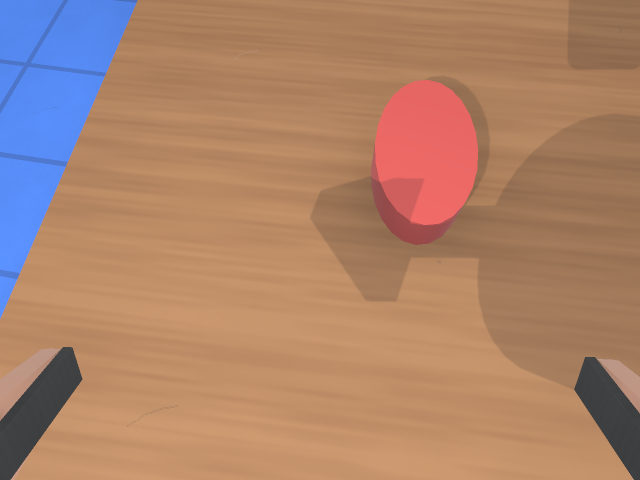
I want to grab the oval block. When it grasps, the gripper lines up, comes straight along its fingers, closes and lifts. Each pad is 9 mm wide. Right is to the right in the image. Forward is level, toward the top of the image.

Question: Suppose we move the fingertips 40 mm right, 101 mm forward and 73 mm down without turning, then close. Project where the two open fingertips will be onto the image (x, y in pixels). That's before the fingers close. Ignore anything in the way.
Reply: (301, 155) and (528, 157)

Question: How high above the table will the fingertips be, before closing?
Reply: 8 mm

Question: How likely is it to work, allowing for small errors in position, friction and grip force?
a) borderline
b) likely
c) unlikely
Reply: b
